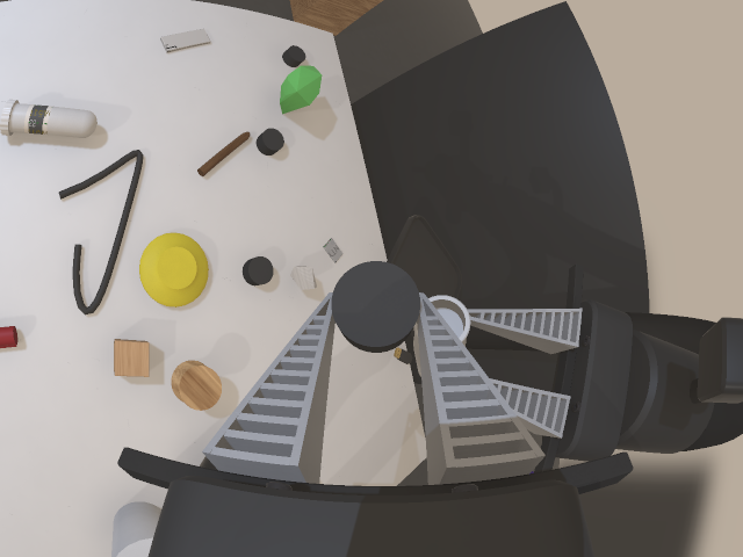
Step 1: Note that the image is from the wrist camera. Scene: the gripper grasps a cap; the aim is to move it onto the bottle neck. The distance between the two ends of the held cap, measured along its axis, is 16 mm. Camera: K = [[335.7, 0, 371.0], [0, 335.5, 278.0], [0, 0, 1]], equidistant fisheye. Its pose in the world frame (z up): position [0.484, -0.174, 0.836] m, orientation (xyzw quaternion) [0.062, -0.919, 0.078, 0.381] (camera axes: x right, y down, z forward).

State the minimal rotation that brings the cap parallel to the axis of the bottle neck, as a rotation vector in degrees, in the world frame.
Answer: [4, 8, -3]
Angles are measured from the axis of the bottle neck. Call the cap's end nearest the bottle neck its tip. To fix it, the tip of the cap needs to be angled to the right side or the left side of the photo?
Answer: It needs to be angled to the right side.
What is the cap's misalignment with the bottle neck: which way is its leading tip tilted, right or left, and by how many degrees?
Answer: Left, 7 degrees
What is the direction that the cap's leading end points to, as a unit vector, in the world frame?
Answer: [-0.73, 0.14, -0.67]
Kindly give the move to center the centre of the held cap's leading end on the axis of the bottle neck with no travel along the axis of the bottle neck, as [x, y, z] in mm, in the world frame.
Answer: [-13.9, -2.5, 19.4]
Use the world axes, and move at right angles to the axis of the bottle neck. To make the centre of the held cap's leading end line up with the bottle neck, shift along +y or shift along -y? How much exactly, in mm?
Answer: -y, 2 mm
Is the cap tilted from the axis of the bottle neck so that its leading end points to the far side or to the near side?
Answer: Far side
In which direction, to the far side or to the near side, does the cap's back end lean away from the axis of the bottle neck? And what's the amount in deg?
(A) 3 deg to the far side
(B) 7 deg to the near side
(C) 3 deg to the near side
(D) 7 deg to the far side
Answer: B
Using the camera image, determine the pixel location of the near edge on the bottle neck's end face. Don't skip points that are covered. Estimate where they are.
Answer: [447, 348]
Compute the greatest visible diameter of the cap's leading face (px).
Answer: 78 px
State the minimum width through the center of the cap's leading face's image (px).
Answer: 75 px
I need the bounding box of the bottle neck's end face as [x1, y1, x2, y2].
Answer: [414, 295, 469, 348]
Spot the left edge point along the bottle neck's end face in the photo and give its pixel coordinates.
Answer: [414, 326]
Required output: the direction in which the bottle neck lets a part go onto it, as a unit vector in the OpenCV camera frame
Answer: [0.16, 0.42, 0.89]
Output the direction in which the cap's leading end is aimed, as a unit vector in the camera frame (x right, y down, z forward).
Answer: [0.02, 0.33, 0.94]
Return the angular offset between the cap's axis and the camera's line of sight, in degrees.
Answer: 13 deg
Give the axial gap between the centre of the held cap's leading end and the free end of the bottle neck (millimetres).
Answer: 14 mm
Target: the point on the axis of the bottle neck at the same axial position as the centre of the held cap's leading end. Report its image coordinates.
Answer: [443, 309]
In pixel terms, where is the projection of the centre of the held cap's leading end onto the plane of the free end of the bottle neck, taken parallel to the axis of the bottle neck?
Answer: [381, 325]
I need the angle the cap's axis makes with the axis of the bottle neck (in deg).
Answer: 10 deg
